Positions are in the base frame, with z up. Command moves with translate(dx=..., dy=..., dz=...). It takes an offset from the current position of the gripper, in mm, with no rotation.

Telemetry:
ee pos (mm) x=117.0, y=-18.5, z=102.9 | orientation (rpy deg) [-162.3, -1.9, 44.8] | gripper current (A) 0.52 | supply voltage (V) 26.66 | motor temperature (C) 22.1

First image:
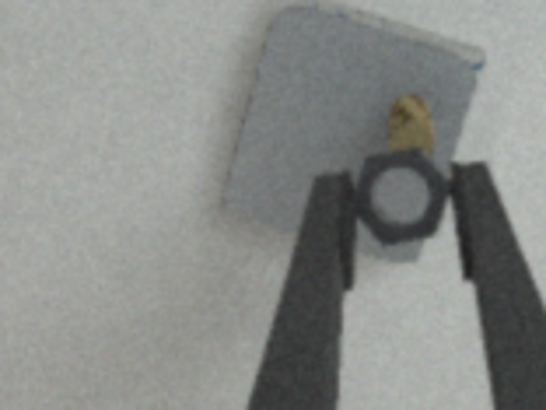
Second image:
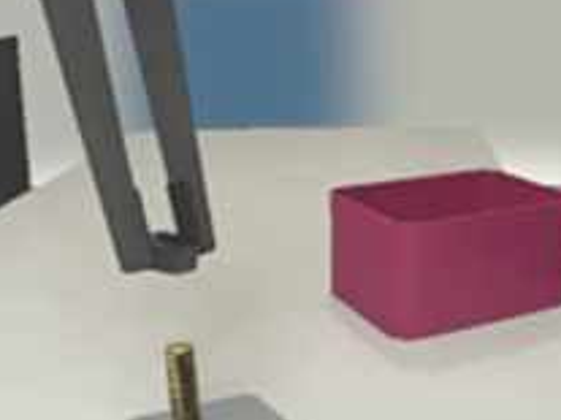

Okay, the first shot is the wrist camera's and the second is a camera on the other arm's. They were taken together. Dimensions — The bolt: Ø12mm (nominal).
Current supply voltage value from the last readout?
26.66 V

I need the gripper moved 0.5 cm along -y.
translate(dx=0.0, dy=-5.0, dz=0.0)
